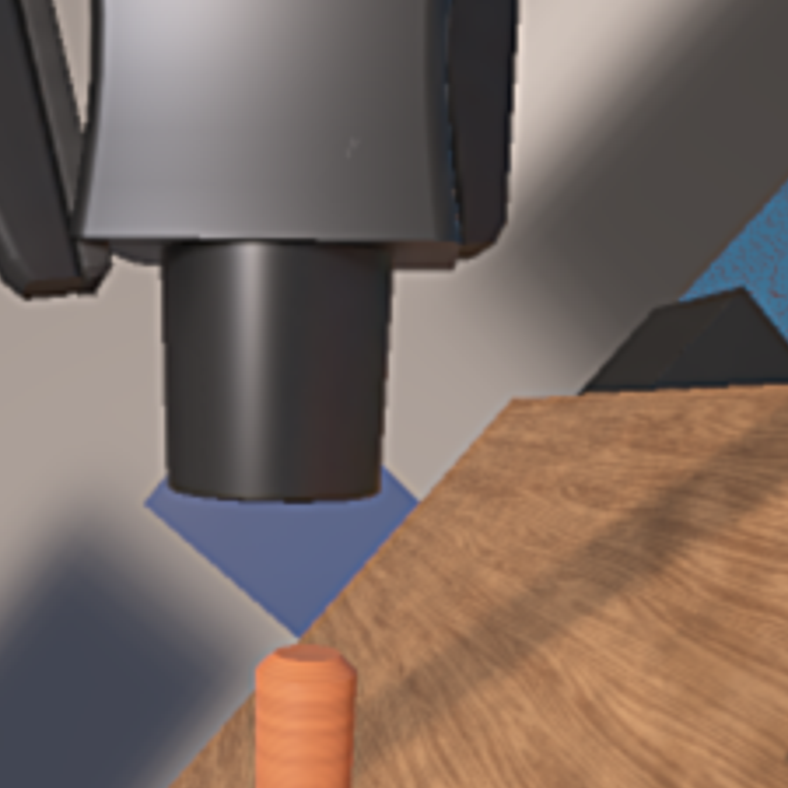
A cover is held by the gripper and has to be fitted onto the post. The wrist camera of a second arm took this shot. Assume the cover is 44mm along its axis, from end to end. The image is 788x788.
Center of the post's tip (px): [307, 652]
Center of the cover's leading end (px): [273, 490]
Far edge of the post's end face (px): [307, 644]
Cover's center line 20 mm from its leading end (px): [278, 204]
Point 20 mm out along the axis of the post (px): [313, 440]
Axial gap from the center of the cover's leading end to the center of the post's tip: 16.7 mm
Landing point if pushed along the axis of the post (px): [271, 686]
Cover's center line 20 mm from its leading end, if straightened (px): [277, 204]
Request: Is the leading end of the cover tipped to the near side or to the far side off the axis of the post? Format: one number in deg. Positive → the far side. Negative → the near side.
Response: 0
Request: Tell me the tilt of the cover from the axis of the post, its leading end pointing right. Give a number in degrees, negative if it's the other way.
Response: 0
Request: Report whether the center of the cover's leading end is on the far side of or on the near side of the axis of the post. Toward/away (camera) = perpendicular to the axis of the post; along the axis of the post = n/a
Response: Near side
